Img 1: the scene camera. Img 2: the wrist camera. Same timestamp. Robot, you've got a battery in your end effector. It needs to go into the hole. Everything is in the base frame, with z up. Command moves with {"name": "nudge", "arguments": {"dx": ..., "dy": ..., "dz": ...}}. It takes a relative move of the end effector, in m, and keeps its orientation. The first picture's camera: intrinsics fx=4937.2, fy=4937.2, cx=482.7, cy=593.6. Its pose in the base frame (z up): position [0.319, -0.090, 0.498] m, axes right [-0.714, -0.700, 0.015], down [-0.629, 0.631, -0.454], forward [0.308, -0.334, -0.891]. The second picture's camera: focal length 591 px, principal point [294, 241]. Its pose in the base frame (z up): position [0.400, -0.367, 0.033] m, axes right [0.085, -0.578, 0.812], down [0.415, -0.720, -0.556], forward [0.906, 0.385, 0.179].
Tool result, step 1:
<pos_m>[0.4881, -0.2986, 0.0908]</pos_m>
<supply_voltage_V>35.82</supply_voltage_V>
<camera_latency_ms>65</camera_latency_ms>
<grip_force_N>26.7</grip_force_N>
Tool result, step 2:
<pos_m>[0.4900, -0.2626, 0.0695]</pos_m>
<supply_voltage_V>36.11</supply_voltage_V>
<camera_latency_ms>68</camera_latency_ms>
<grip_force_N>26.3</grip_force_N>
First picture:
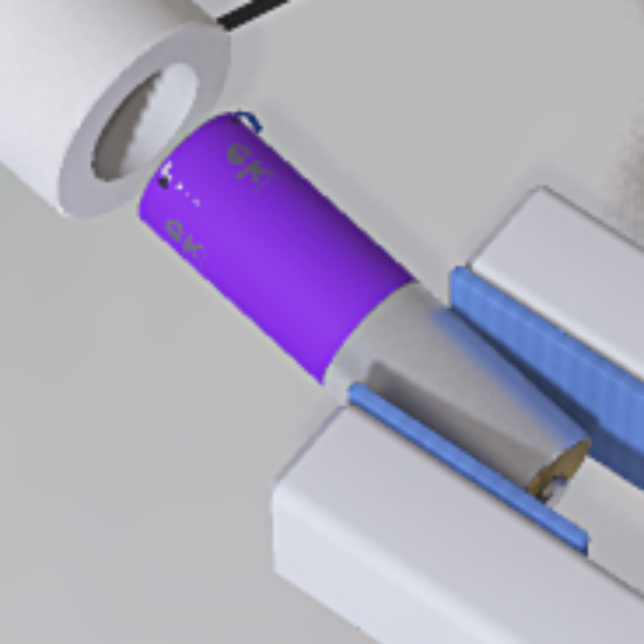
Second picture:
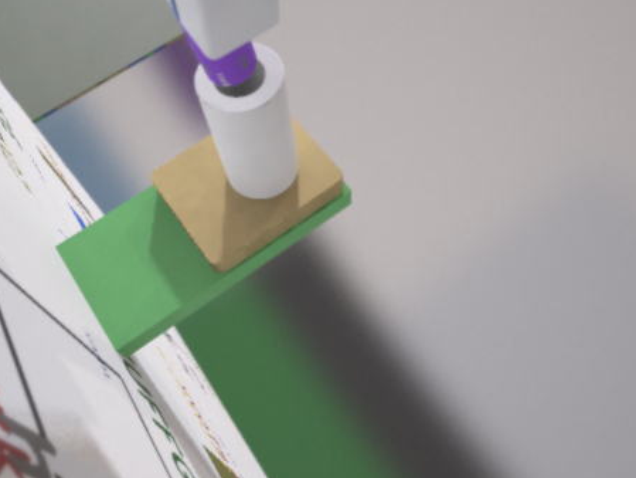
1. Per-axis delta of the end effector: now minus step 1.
[0.0019, 0.0360, -0.0213]

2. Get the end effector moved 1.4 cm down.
{"name": "nudge", "arguments": {"dx": 0.0000, "dy": 0.0000, "dz": -0.0140}}

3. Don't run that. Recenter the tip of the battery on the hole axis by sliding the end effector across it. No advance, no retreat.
{"name": "nudge", "arguments": {"dx": 0.0000, "dy": 0.0000, "dz": 0.0014}}

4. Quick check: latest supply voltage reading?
36.11 V
